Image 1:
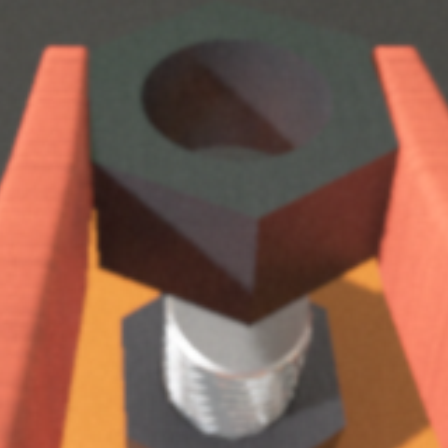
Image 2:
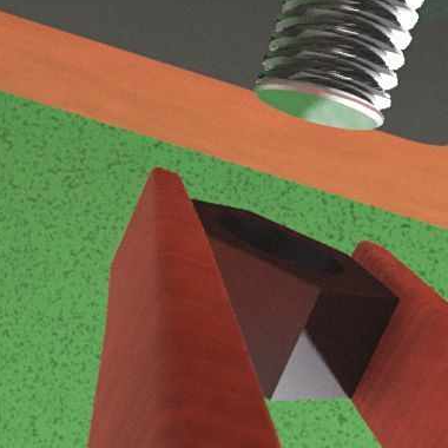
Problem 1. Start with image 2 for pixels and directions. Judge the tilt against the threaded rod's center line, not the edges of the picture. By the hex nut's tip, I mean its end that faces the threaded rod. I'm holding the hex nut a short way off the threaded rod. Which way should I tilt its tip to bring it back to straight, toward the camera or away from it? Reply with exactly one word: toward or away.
away
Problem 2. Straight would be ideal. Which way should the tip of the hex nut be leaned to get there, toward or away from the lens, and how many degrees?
Away from the lens, 13°
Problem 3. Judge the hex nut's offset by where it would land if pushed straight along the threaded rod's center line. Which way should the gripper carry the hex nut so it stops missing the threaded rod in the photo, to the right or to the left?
It should carry it to the left.
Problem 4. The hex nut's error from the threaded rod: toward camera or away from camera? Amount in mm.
Away from camera, 3.8 mm.
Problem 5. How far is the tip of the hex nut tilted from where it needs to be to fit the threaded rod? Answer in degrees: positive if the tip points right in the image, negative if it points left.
+5°
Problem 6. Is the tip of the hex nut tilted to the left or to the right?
The tip is tilted to the right.
